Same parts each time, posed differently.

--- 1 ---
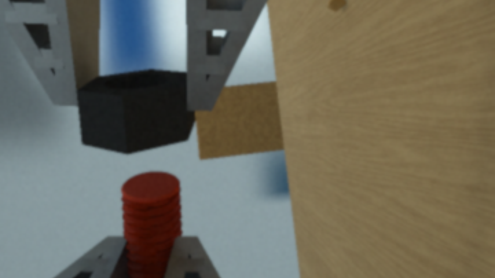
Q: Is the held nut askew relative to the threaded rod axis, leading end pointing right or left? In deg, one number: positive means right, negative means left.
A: +2

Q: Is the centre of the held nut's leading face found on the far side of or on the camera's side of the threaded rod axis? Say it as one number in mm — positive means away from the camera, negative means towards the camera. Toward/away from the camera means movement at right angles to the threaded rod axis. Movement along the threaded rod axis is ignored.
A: -1.2
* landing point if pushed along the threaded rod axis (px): (145,187)
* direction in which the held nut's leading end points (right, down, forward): [0.04, 0.99, 0.15]

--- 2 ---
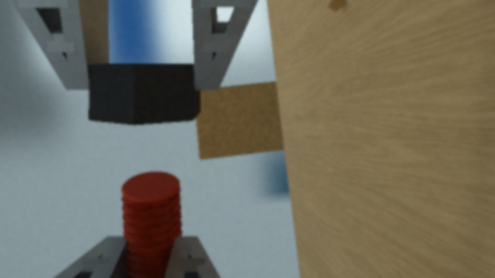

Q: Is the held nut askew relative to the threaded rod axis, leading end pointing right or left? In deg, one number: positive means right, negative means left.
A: -3

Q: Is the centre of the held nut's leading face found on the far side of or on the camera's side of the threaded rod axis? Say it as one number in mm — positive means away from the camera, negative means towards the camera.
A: 0.0
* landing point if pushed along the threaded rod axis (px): (151,184)
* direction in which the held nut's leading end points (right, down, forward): [0.00, 1.00, -0.03]

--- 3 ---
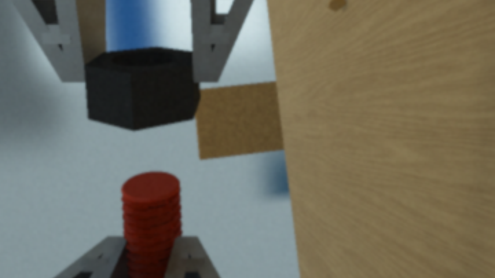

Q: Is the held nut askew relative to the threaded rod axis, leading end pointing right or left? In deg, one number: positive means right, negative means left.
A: 0

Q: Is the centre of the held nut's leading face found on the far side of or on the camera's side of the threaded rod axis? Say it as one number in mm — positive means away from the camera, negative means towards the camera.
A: 0.0
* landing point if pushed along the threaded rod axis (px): (150,184)
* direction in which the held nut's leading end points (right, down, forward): [0.00, 0.98, 0.19]

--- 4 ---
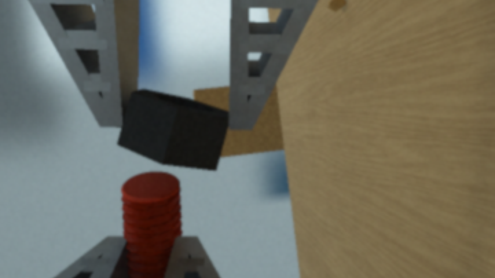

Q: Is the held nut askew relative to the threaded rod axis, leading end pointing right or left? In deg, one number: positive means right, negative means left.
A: -18

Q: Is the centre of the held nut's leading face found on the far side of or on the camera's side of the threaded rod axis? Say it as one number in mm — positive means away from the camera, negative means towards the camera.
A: 0.0
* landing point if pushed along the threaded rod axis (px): (171,181)
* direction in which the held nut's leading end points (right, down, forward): [-0.26, 0.96, -0.05]

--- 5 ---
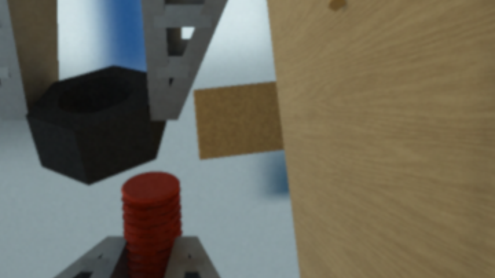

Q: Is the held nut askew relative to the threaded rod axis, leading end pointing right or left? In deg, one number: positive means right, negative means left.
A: +7

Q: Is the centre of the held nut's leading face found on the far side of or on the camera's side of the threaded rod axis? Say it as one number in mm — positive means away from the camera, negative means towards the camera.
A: -6.5
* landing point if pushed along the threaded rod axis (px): (112,206)
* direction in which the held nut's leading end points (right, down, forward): [0.08, 0.92, 0.39]

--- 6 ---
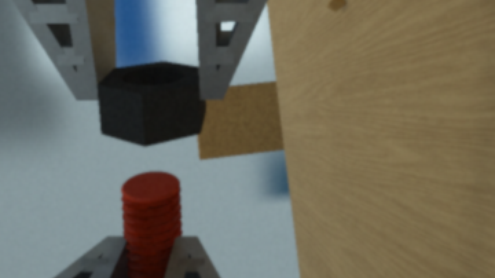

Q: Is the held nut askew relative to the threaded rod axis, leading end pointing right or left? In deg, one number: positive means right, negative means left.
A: +1

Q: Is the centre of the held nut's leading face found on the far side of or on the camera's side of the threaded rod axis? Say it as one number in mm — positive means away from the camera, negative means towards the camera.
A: +4.3
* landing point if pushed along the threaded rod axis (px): (158,173)
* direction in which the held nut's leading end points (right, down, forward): [0.00, 0.97, 0.22]

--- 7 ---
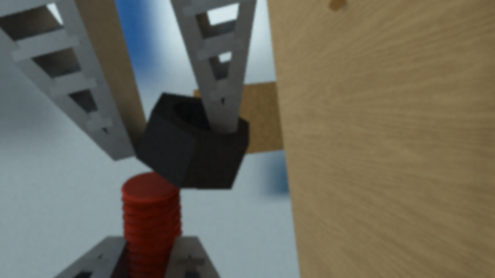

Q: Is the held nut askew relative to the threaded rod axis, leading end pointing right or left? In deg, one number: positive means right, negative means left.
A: -20

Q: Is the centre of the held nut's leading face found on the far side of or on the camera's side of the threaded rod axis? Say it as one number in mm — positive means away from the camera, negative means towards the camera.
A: +0.6
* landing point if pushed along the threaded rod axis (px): (187,179)
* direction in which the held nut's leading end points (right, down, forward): [-0.34, 0.92, 0.19]

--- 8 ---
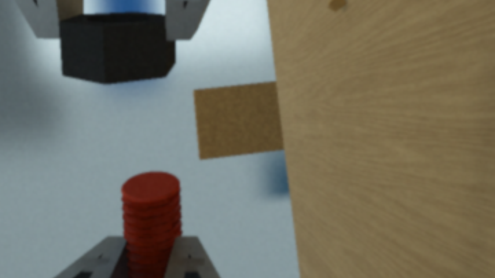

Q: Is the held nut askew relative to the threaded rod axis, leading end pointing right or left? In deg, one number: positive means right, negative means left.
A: -1

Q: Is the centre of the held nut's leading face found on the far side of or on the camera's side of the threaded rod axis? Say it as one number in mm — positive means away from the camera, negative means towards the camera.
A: +3.9
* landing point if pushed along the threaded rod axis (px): (128,177)
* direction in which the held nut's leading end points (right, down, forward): [-0.01, 0.98, 0.18]
